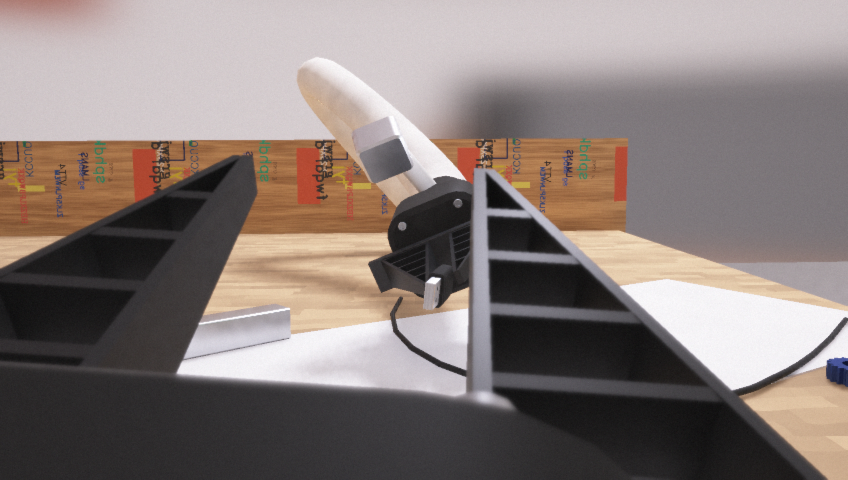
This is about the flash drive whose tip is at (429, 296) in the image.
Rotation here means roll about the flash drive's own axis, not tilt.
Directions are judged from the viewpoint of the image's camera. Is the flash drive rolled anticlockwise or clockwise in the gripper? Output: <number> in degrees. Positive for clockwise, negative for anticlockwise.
30
